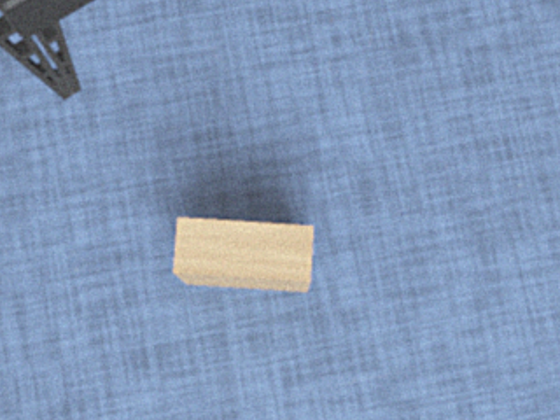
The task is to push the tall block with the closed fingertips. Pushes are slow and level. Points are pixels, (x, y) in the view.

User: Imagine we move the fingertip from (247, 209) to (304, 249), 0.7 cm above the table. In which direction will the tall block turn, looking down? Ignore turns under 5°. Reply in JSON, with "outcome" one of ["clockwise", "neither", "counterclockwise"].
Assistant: {"outcome": "clockwise"}
